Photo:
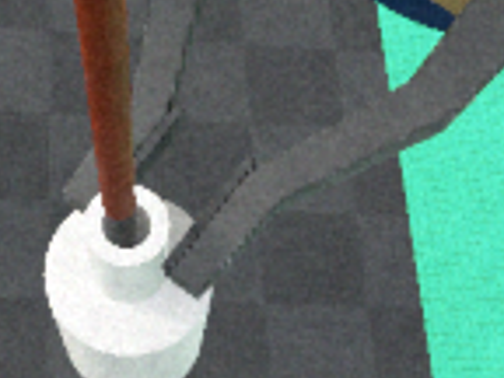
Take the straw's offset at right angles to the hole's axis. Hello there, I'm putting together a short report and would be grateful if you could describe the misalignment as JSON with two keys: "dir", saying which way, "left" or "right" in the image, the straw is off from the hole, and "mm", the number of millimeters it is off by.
{"dir": "left", "mm": 1}

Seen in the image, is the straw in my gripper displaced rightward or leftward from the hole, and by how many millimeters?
Leftward, 1 mm

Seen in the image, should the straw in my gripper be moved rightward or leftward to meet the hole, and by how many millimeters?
Rightward, 1 mm

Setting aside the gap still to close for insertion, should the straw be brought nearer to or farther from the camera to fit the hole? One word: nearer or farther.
farther

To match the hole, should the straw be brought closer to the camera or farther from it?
Farther
